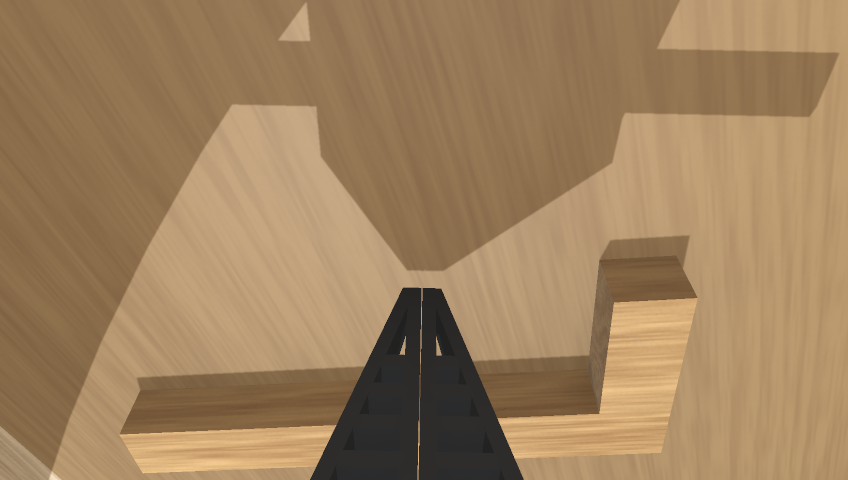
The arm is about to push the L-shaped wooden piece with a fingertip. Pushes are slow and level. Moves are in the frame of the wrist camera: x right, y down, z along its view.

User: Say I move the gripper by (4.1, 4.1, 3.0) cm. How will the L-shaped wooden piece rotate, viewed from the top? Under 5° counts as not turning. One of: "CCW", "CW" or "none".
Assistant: CW

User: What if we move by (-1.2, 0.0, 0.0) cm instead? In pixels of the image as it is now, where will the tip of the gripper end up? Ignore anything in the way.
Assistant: (370, 297)
